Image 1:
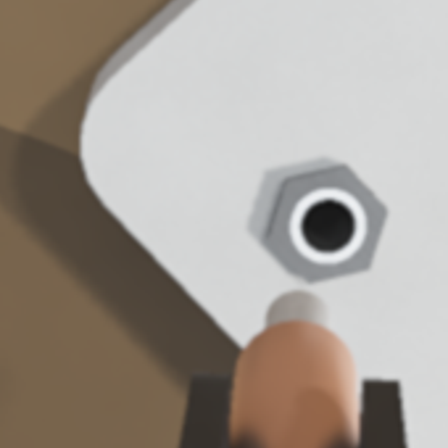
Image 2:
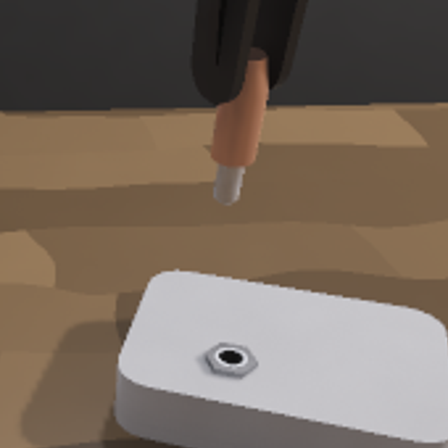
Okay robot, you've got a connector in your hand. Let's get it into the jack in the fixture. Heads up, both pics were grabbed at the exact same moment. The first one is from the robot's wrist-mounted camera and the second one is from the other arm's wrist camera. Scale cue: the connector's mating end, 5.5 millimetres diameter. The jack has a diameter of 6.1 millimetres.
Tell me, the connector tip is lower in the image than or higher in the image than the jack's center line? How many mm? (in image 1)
3.5 mm higher
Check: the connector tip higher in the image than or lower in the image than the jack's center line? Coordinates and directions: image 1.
Higher
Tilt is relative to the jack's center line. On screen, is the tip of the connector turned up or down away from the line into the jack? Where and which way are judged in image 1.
up
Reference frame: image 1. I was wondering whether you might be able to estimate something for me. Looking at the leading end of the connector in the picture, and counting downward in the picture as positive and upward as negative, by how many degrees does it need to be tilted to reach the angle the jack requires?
+7.1°
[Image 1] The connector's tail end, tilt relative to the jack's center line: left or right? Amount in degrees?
4.8° left
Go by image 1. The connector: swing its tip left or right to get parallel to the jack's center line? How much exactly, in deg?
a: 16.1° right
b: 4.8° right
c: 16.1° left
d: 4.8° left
d
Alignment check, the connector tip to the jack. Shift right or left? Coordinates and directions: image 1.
Right
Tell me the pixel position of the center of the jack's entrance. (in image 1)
(328, 226)
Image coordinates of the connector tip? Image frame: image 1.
(298, 317)
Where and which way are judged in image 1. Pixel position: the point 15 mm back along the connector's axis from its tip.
(295, 400)
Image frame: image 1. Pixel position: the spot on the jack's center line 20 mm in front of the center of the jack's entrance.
(346, 278)
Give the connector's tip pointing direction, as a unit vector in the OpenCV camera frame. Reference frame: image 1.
[-0.01, -0.21, 0.98]
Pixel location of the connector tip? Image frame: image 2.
(225, 198)
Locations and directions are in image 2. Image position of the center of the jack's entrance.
(231, 357)
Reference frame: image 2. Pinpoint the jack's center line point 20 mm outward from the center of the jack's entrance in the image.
(242, 289)
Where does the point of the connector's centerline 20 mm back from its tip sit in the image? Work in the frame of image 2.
(239, 117)
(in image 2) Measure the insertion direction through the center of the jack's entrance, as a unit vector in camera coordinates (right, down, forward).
[0.00, 0.83, 0.56]
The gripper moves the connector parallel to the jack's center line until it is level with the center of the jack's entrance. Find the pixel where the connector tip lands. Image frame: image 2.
(202, 357)
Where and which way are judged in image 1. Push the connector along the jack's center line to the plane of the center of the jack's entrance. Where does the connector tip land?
(269, 194)
